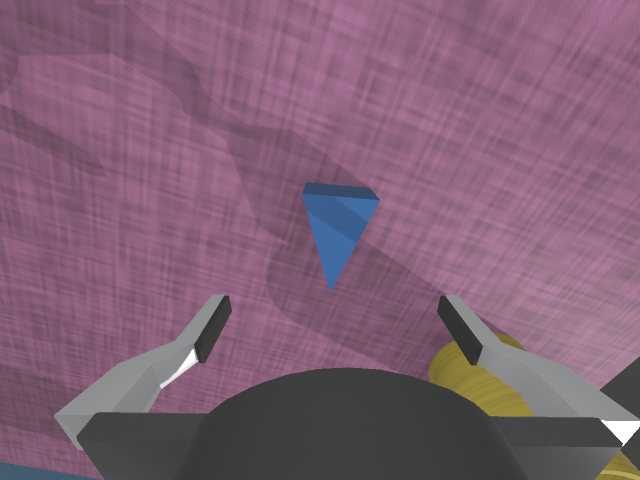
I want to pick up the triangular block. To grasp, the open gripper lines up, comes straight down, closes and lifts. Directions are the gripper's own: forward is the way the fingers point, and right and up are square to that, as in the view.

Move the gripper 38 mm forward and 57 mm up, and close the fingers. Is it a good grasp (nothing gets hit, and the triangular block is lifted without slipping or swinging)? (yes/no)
no
